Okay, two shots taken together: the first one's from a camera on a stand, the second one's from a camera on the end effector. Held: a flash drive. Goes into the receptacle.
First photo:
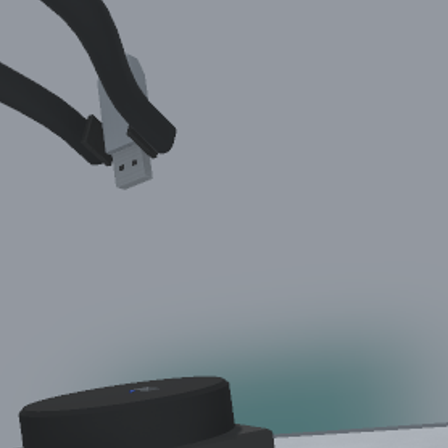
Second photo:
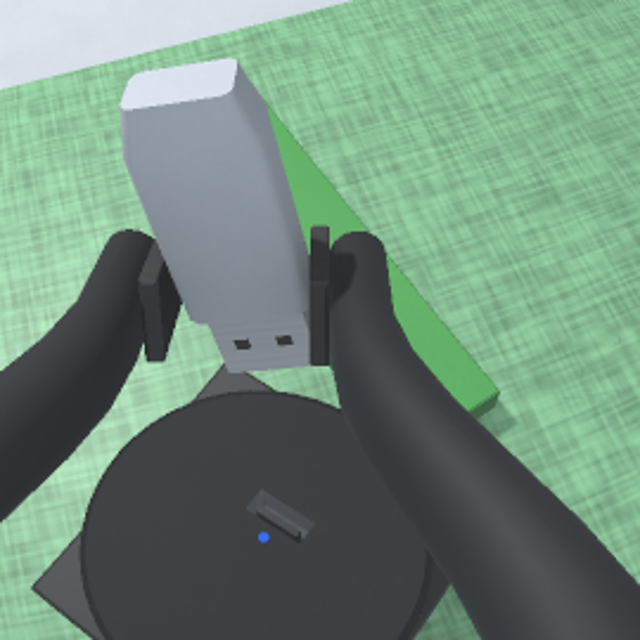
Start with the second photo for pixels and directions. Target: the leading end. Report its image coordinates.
(275,357)
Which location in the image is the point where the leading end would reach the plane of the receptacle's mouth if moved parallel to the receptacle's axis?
(297,496)
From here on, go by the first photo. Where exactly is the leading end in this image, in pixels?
(134,183)
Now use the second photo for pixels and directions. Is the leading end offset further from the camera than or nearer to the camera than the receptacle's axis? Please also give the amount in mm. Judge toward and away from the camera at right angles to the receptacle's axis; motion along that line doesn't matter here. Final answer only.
further, 3.3 mm
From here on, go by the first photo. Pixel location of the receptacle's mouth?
(147,389)
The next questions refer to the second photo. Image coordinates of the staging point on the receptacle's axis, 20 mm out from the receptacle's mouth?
(273,487)
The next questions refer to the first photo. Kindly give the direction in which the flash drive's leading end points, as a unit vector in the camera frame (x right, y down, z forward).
[0.14, 0.94, -0.31]
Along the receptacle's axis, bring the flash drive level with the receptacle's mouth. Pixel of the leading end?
(162,386)
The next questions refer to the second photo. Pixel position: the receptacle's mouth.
(280,516)
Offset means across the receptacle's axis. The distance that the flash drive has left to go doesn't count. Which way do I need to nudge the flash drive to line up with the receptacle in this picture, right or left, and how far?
Left, 3.9 mm
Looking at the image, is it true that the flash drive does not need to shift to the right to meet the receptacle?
Yes
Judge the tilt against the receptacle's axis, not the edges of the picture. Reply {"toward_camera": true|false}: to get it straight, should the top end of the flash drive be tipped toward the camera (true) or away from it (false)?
{"toward_camera": true}
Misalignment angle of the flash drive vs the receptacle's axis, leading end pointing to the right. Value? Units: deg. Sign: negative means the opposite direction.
7
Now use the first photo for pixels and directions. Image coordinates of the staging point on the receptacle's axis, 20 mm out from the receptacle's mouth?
(138,327)
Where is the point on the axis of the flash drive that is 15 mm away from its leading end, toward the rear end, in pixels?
(128,140)
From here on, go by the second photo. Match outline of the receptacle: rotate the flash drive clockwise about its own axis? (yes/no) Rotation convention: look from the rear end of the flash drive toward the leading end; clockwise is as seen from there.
yes
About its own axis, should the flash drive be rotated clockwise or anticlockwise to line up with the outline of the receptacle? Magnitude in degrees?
clockwise, 34°
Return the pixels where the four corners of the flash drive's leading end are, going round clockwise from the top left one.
(232,348), (321,339), (320,366), (228,374)
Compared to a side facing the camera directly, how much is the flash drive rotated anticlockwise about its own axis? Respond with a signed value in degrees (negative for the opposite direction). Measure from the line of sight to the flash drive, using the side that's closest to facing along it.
-19
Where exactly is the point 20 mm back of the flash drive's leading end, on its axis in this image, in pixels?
(235,248)
